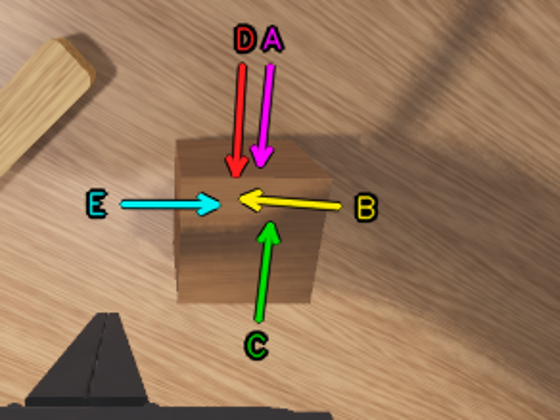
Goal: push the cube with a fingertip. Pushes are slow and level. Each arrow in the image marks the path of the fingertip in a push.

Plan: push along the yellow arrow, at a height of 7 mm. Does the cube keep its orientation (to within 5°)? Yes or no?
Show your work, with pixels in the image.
The push goes from (338, 206) to (243, 198).
In the image, it goes mostly left.
The center of mass is at (238, 216). Projected to the push's height, it's at (231, 199).
The push's line passes through the center of mass.
Pushing left, through the center of mass, slides it with almost no turn.
Answer: Yes
